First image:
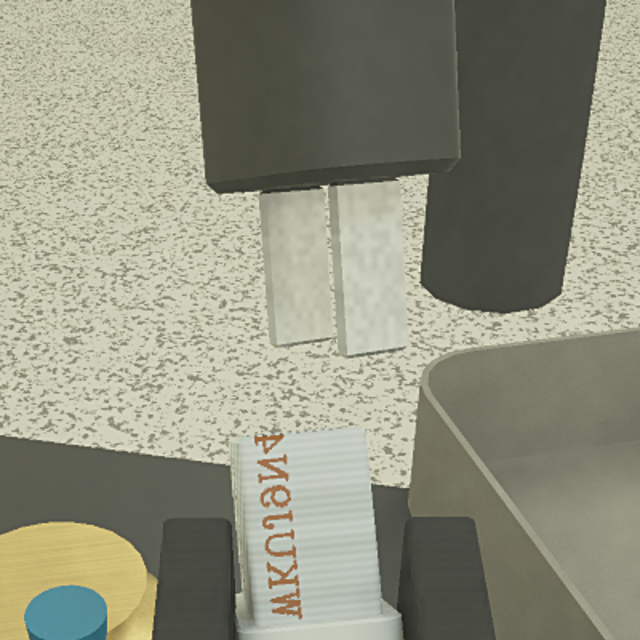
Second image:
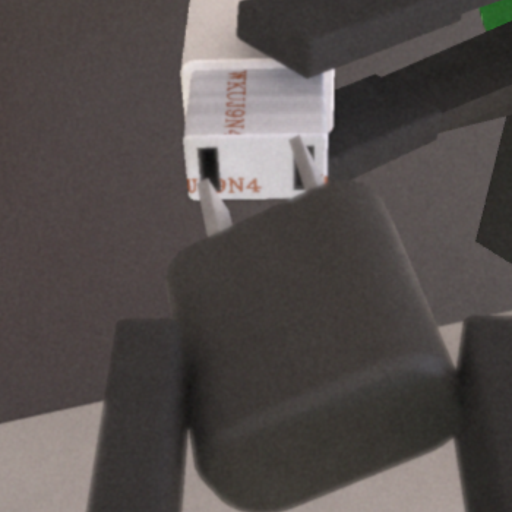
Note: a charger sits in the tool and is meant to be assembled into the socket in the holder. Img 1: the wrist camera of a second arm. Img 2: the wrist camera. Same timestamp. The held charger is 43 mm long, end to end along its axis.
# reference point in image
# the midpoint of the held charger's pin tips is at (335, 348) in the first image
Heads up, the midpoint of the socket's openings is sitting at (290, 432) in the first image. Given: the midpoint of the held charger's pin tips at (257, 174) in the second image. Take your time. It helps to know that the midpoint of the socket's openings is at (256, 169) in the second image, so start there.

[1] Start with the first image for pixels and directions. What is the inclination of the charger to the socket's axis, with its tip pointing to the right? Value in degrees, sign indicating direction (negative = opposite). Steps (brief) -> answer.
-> Tip at (335, 348)
30 mm back along its center line: (314, 8)
If it were straight, that would be at (305, 26)
The difference has a component of 8.9 px to the right
At about 11.19 px/mm, that's 8.9 / 11.19 = 0.8 mm
Its rear end leans asin(0.8 / 30) = 2° that way, so its tip points to the left
=> -2
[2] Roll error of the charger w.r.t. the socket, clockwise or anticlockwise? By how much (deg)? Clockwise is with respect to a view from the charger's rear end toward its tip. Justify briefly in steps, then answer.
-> Across its tip, its midline runs from (306, 353) to (364, 344)
Matched to the socket, that would run from (302, 351) to (369, 345)
So it's rolled about 22° anticlockwise
=> Anticlockwise, 22°
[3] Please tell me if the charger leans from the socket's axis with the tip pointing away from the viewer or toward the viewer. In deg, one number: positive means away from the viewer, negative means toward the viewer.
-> +11
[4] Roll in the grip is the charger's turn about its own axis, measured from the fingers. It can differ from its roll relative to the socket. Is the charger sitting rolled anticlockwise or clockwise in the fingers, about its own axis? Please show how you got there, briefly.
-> Across its tip, its midline runs from (306, 353) to (364, 344)
Square in the fingers, that would run from (302, 351) to (369, 345)
So it's rolled about 22° anticlockwise
=> Anticlockwise
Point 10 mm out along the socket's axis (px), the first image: (280, 325)
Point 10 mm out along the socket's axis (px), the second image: (255, 217)
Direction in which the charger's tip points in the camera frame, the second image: [-0.16, -0.65, 0.74]
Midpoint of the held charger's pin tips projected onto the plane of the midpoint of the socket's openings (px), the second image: (258, 139)
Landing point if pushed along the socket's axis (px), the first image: (343, 427)
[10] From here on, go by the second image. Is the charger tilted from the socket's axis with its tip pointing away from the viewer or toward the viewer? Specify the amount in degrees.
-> Away, 1°
